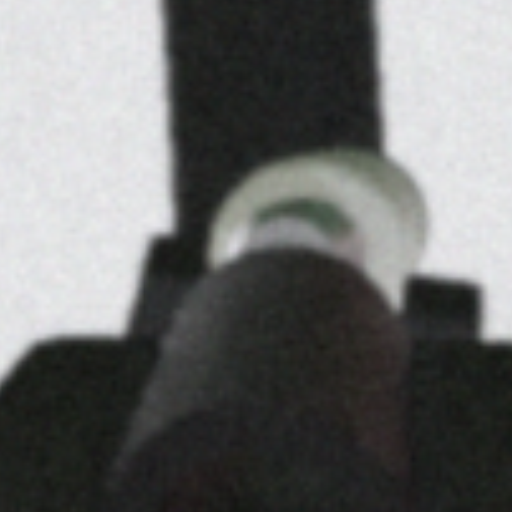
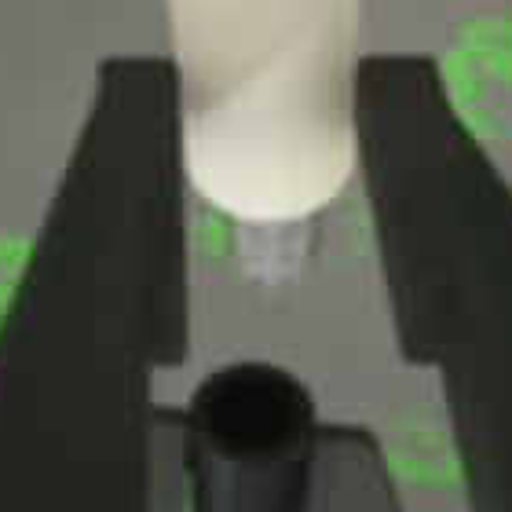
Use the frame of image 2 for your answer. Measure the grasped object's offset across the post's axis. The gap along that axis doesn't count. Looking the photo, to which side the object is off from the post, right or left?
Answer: Left
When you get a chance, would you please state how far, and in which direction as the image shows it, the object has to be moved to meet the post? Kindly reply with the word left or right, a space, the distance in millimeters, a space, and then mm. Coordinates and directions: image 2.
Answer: right 3 mm
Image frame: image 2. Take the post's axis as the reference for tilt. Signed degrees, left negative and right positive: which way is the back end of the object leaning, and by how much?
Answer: -3.6°
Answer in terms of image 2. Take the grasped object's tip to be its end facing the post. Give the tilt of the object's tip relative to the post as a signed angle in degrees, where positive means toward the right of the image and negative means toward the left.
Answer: +3.6°
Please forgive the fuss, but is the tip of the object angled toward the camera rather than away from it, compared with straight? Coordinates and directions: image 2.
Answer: No
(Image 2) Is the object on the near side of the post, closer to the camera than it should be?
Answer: Yes
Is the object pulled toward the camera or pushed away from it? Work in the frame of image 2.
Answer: pulled
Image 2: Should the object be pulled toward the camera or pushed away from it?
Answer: pushed
